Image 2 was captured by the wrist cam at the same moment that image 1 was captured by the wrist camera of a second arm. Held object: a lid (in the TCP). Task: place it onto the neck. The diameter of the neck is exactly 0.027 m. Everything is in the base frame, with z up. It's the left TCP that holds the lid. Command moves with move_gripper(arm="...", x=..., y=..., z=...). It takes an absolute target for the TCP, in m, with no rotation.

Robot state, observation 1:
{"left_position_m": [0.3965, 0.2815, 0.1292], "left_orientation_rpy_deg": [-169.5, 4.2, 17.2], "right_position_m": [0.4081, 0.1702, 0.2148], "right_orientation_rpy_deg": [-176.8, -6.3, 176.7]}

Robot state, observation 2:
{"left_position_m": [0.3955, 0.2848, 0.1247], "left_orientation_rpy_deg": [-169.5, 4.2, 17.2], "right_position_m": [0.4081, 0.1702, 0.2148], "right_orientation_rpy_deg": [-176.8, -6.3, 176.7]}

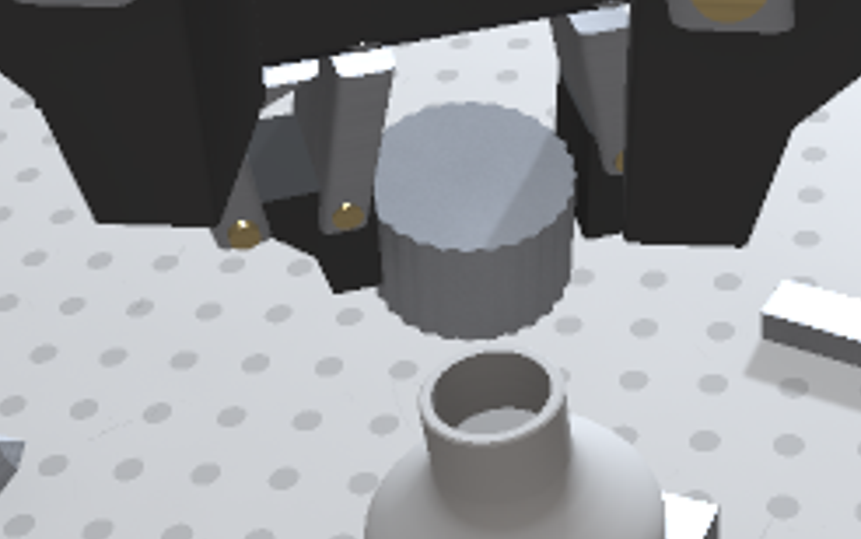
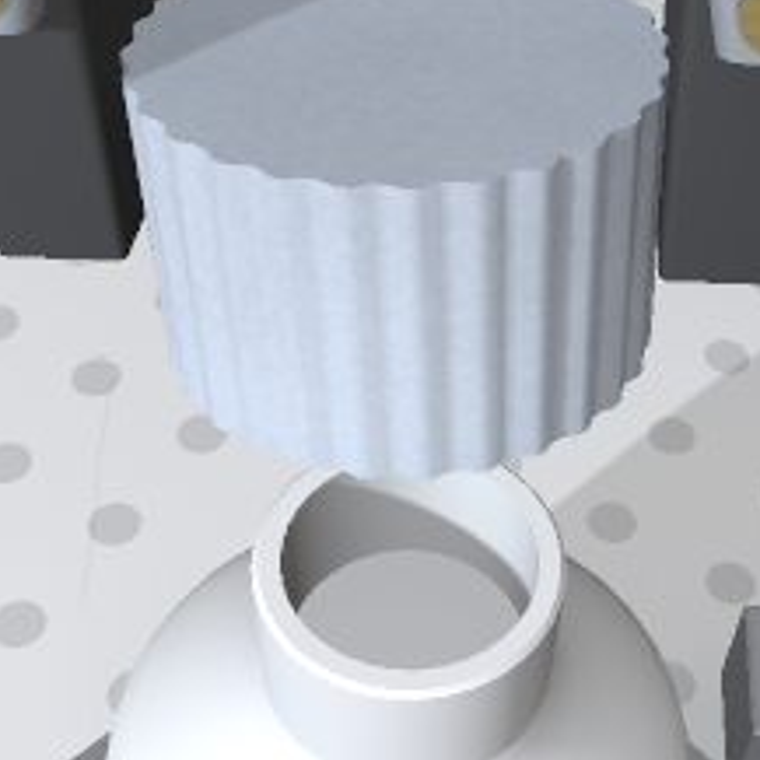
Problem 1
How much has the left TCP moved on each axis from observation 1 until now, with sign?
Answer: [-0.0010, 0.0033, -0.0045]
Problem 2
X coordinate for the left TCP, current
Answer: 0.3955
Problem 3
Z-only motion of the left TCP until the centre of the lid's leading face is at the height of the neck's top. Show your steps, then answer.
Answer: Now at [0.3955, 0.2848, 0.1247]
Move by [0.0000, 0.0000, -0.0295]
x: 0.3955 + 0.0000 = 0.3955
y: 0.2848 + 0.0000 = 0.2848
z: 0.1247 - 0.0295 = 0.0952
=> move_gripper(arm="left", x=0.3955, y=0.2848, z=0.0952)
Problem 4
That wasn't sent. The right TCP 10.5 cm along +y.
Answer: move_gripper(arm="right", x=0.4081, y=0.2752, z=0.2148)
